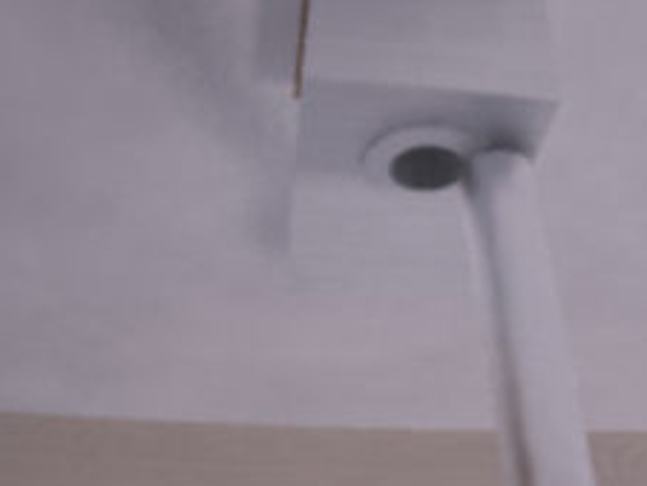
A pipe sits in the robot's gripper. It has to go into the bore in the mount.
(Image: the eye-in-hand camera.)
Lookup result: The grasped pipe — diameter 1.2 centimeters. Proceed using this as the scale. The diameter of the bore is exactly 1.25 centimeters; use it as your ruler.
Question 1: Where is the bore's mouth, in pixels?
x=427, y=169

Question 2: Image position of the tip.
x=494, y=173

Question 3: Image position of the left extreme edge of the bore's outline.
x=388, y=172

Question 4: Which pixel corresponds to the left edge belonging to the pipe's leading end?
x=458, y=178

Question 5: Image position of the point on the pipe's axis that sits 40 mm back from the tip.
x=535, y=403

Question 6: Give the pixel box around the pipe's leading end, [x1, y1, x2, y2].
[458, 151, 530, 195]

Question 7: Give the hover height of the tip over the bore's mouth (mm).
0.5 mm

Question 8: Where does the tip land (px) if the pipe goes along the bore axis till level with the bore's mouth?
x=494, y=171

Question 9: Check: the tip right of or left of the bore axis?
Right

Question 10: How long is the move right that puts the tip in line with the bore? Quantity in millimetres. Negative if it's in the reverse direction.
-10.8

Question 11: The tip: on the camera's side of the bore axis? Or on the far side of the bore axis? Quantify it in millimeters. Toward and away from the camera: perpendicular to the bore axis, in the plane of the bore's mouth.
Far side, 1.8 mm

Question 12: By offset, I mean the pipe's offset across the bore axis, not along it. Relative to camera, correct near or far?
Near

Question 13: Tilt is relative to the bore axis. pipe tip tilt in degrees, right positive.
-4

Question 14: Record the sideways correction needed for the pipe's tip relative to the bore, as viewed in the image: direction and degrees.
Right, 4°

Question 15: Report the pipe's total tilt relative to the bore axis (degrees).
4°
